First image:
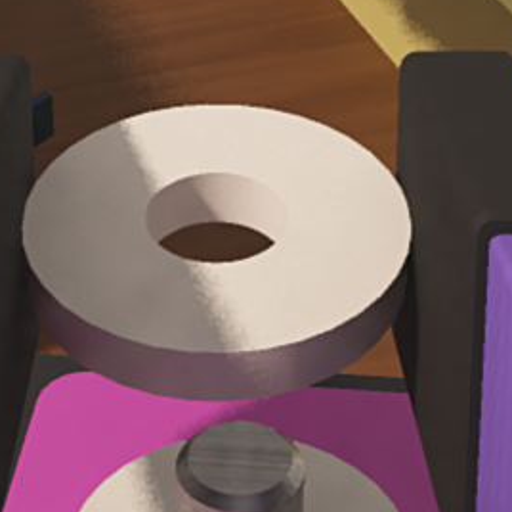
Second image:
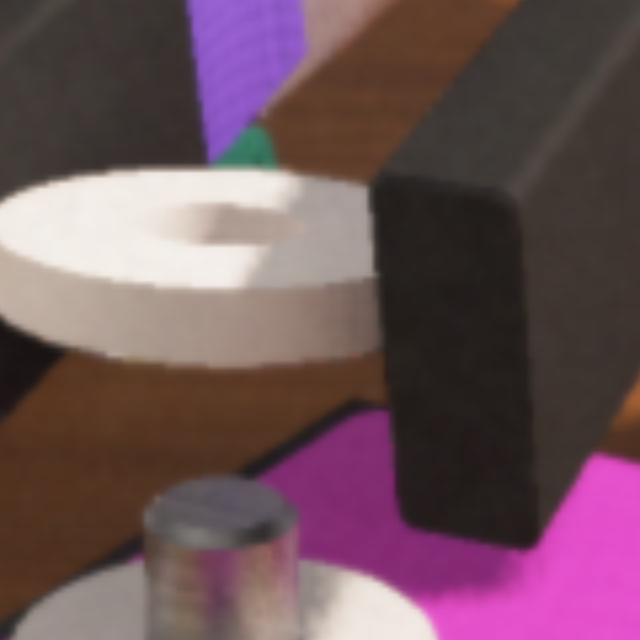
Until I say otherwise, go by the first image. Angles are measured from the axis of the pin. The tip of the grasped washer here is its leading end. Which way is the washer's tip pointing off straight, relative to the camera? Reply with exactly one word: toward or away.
away

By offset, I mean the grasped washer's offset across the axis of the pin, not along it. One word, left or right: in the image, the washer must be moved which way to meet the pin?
right

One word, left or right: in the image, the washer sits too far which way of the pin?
left

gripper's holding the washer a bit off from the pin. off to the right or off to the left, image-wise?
to the left

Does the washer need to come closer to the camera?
Yes.
